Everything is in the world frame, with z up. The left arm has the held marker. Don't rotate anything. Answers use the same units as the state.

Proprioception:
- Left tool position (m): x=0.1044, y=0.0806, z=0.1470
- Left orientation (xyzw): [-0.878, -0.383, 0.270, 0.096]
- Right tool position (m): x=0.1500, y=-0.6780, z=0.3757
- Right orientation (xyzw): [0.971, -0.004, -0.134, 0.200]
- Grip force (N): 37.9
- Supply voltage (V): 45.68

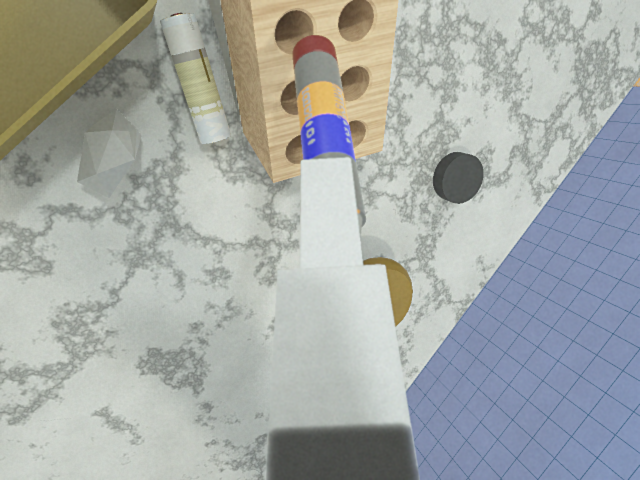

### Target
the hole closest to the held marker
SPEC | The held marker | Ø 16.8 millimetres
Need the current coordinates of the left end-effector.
x=0.1044, y=0.0806, z=0.1470
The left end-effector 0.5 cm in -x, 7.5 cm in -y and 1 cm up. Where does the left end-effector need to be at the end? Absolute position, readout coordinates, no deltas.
x=0.0994, y=0.0056, z=0.1570
